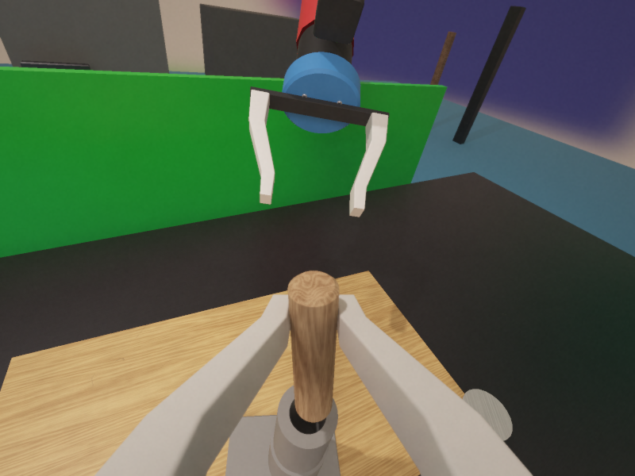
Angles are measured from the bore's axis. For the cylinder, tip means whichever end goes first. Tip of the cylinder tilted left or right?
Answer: Right
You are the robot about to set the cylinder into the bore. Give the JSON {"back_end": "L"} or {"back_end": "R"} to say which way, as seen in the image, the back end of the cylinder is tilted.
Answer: {"back_end": "L"}
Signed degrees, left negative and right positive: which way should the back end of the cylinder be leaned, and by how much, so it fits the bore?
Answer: +9.1°
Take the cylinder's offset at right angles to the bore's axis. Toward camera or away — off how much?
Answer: 3 mm away from the camera.
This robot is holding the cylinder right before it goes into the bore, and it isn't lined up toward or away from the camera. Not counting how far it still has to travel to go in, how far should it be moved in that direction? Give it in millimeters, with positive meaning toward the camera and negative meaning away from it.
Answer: +3 mm
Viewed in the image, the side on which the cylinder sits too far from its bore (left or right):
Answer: Right
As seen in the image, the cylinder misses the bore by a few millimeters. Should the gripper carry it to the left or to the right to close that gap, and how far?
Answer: To the left, 2 mm
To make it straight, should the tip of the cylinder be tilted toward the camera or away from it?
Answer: The tip should be tilted 2.8° away from the camera.
